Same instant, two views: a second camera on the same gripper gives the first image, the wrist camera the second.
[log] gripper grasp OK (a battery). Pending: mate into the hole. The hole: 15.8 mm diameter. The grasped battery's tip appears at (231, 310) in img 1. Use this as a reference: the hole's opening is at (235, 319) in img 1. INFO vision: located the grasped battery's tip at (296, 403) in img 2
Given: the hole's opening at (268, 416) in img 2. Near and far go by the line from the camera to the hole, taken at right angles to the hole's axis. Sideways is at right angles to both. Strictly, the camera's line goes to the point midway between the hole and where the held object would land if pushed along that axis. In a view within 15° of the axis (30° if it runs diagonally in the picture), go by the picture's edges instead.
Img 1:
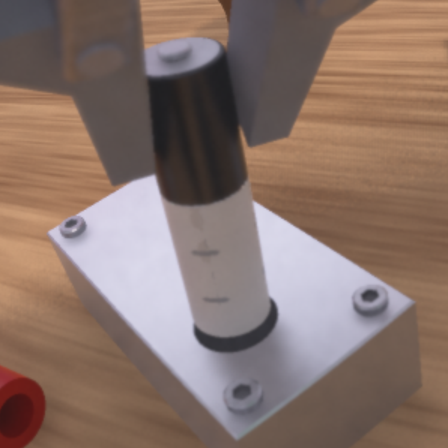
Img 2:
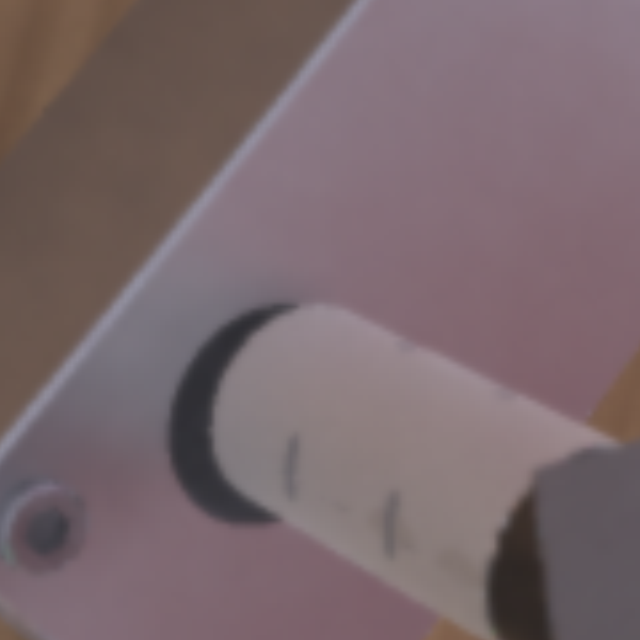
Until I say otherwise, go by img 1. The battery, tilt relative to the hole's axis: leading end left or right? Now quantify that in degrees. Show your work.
Leading end at (231, 310)
50 mm back along its center line: (175, 55)
If it were straight, that would be at (146, 65)
The difference has a component of 30.9 px right
At about 7.03 px/mm, that's 30.9 / 7.03 = 4.4 mm
Its back end leans asin(4.4 / 50) = 5° that way, so its leading end points left
So: Left, 5 degrees

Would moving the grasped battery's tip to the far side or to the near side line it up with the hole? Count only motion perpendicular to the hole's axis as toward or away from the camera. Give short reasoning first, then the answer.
Img 1: leading end at (231, 310), hole at (235, 319)
Img 2: leading end at (296, 403), hole at (268, 416)
Let g be the gap along the axis, d the offset away from img 1's camera, and s the offset to the right in img 1
s ≈ -0.1 mm
In img 1 it looks 1.9 mm out along the axis: 0.71 g + 0.7 d = 1.9
In img 2 it looks -1.6 mm across the axis (down is positive): -0.8 d + 0.59 s = -1.6
Solving: g = 0.8 mm, d = 1.9 mm
So: Near side

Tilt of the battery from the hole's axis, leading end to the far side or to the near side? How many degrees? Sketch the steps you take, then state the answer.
Leading end at (231, 310)
50 mm back along its center line: (175, 55)
If it were straight, that would be at (146, 65)
The difference has a component of 0.9 px to the far side
At about 2.69 px/mm, that's 0.9 / 2.69 = 0.3 mm
Its back end leans asin(0.3 / 50) = 0° that way
So: 0 degrees

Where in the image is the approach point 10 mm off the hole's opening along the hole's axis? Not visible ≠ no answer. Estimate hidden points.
(221, 280)

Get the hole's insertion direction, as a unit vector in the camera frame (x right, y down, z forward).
[0.29, 0.80, 0.53]

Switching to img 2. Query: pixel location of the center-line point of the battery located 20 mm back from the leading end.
(486, 507)

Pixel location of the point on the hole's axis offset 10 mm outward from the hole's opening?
(353, 457)

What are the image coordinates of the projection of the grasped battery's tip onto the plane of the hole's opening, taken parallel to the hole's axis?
(291, 400)

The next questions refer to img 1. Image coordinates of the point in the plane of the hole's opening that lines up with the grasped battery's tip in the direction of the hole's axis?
(232, 312)
